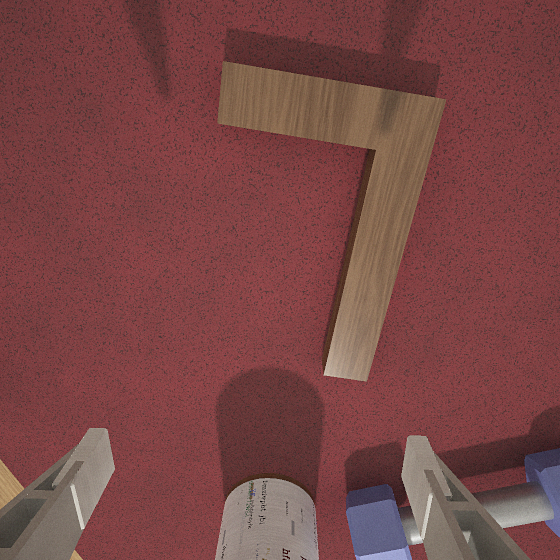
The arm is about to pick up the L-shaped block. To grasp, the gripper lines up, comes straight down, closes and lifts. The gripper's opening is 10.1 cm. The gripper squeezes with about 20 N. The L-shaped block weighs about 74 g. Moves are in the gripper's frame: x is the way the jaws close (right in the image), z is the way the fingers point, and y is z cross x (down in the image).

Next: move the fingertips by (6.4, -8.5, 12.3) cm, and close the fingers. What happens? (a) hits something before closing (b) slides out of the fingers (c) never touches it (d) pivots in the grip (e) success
e

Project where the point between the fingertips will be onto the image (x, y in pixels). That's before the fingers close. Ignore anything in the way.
(387, 165)

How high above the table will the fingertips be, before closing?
0.5 cm
